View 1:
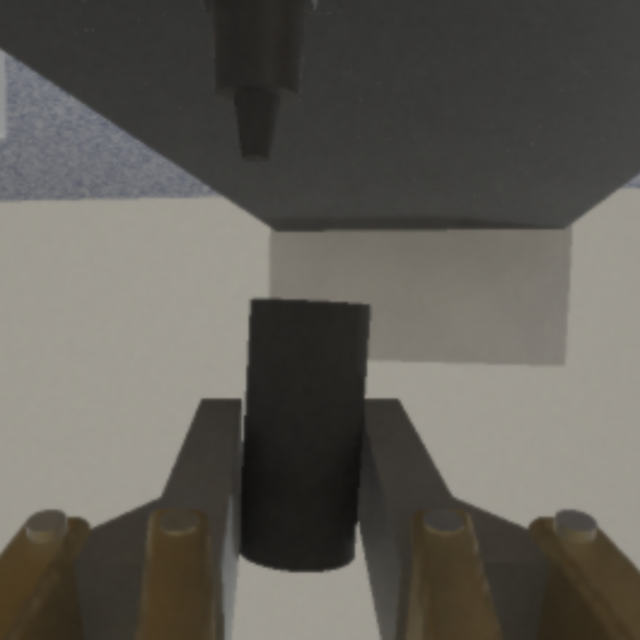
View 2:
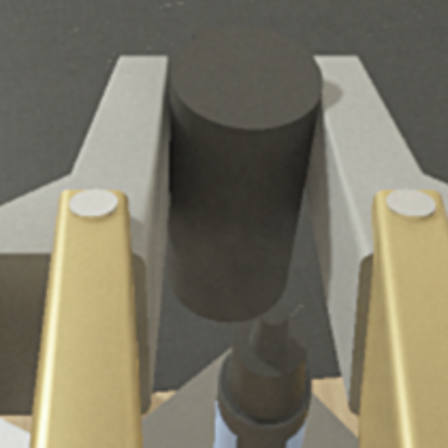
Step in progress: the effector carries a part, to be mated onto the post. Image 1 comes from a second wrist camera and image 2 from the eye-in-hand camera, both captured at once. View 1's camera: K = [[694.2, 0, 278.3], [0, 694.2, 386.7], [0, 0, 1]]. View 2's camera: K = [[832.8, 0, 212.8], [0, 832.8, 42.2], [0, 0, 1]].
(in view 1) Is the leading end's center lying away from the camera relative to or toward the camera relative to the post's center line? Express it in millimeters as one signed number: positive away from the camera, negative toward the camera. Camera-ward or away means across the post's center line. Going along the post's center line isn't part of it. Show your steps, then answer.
View 1: leading end at (310, 301), post at (256, 159)
View 2: leading end at (226, 269), post at (273, 313)
Let g be the gap along the axis, d the offset away from view 1's camera, and s the offset to the right in view 1
s ≈ 9.5 mm
In view 1 it looks 21.8 mm out along the axis: 0.97 g + 0.23 d - 0.01 s = 21.8
In view 2 it looks 5.6 mm out along the axis: 0.53 g + 0.84 d - 0.14 s = 5.6
Solving: g = 24.2 mm, d = -7.0 mm
=> -7.0
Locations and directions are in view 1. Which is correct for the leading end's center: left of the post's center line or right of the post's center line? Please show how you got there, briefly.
Leading end at (310, 301), post at (256, 159)
Gap along the axis ≈ 24.1 mm
Pushed straight on, it lands at (313, 149)
Its miss has a component of 57.4 px right
Scale that way ≈ 6.08 px/mm
Offset = 57.4 / 6.08 = 9.4 mm
=> Right
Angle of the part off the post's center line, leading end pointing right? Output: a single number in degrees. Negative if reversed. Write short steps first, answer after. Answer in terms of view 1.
Leading end at (310, 301)
30 mm back along its center line: (300, 482)
If it were straight, that would be at (306, 483)
The difference has a component of 6.0 px left
At about 6.01 px/mm, that's 6.0 / 6.01 = 1.0 mm
Its tail end leans asin(1.0 / 30) = 2° that way, so its leading end points right
=> +2
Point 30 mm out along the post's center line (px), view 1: (253, 336)
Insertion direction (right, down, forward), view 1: [0.02, -1.00, -0.08]
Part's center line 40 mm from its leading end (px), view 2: (246, 84)
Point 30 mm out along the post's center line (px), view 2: (285, 211)
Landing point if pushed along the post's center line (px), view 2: (222, 348)
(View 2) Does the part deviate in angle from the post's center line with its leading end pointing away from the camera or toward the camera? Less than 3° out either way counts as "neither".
neither
